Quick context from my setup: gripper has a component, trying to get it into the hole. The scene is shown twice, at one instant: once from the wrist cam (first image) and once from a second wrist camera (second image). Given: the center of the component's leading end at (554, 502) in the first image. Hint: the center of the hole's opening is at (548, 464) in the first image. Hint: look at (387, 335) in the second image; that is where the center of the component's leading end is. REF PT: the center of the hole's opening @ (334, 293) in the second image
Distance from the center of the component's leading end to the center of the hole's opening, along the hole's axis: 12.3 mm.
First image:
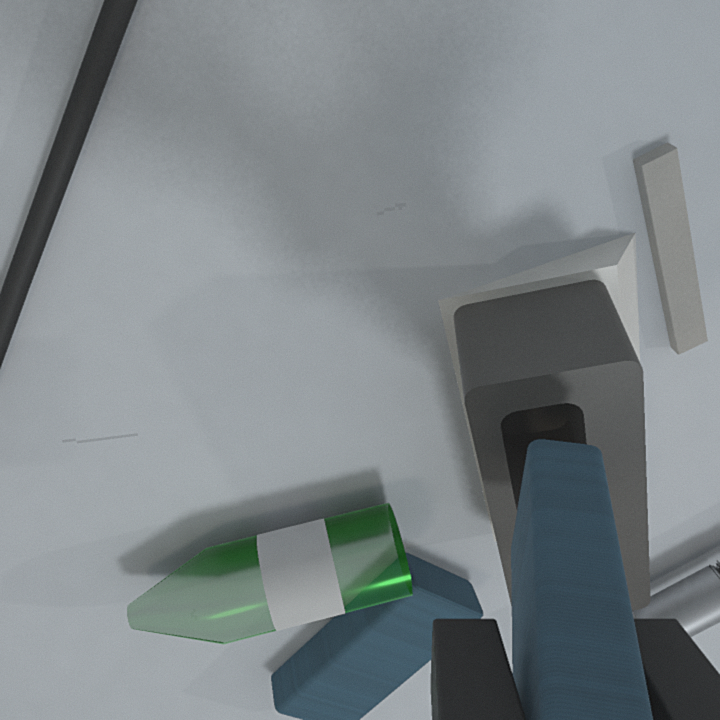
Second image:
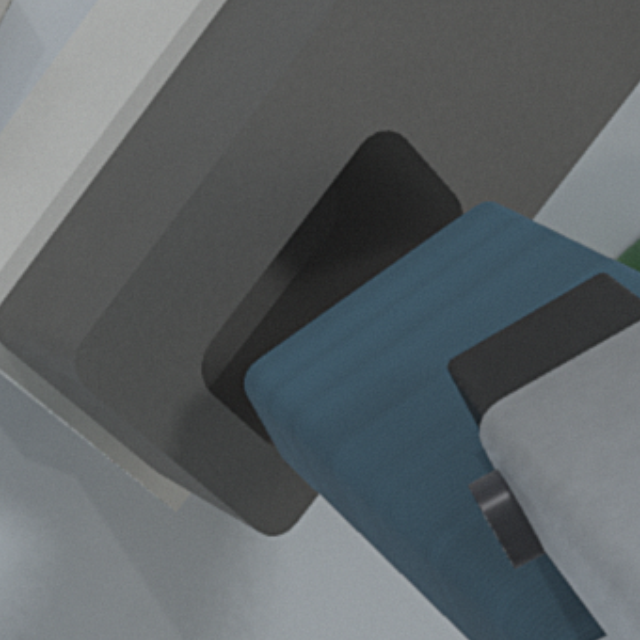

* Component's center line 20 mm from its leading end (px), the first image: (560, 580)
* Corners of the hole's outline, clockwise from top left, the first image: (497, 414), (582, 399), (593, 509), (518, 519)
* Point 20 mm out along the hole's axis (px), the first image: (567, 543)
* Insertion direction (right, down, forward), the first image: [0.04, -0.61, 0.79]
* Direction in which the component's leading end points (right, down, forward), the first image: [0.18, -0.49, 0.86]
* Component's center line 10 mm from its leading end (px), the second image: (439, 372)
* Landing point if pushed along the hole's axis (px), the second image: (323, 318)
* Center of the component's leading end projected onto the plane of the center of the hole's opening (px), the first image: (542, 456)
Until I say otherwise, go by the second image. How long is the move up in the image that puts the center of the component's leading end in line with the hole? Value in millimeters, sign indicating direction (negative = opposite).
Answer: 2.7
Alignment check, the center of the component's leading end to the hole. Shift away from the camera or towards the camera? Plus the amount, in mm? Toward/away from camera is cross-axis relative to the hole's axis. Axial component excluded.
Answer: 0.5 mm away
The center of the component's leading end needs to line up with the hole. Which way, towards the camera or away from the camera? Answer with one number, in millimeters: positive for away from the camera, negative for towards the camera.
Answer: 0.5
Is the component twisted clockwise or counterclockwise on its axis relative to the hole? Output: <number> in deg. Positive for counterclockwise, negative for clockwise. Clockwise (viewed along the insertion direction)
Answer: -15.0
